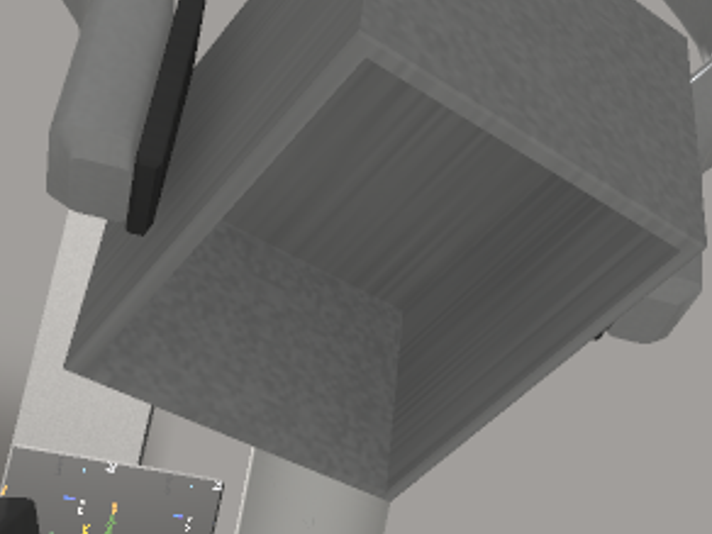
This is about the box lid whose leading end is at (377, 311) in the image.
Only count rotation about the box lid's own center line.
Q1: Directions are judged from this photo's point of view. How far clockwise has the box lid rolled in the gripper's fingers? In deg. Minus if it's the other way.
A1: 19.7
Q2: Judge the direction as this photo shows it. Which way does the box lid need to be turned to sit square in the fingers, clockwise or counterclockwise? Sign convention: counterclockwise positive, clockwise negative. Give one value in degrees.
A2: 19.7
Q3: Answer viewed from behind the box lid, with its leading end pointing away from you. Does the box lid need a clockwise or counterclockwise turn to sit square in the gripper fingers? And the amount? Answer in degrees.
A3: 19.7° clockwise
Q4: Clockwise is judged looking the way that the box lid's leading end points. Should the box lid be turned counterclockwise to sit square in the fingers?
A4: no
